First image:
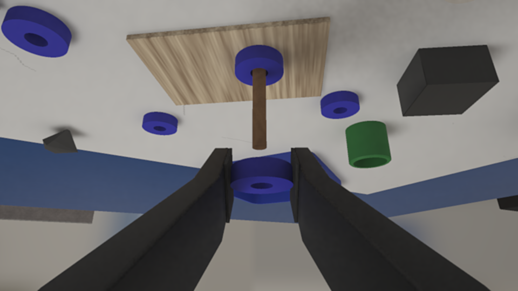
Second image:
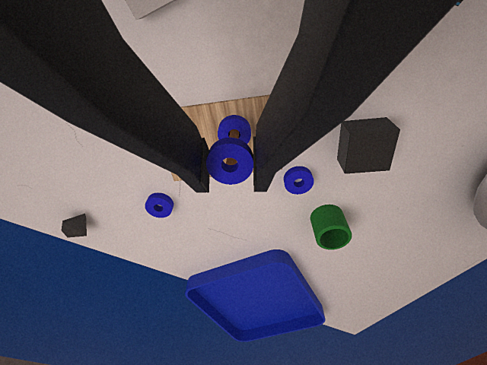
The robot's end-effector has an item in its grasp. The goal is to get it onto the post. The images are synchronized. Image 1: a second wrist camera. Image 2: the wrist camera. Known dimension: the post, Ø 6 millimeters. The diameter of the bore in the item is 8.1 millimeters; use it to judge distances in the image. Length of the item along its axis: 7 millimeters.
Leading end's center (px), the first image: (261, 167)
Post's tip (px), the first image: (259, 147)
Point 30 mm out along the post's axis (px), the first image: (259, 221)
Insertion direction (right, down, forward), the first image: [0.00, -0.93, 0.37]
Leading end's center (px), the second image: (230, 158)
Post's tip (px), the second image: (231, 163)
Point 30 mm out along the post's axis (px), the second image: (228, 197)
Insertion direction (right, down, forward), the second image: [0.02, -0.58, 0.81]
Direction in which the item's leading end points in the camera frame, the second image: [0.02, -0.56, 0.83]
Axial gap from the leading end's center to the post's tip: 12.0 mm
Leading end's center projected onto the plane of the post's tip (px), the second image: (231, 146)
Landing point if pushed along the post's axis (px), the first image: (261, 137)

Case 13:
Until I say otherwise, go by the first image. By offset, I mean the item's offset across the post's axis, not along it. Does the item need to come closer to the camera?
No.

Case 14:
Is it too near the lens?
Yes

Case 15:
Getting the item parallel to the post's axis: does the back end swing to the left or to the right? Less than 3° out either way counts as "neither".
neither

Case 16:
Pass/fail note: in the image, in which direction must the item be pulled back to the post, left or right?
Left
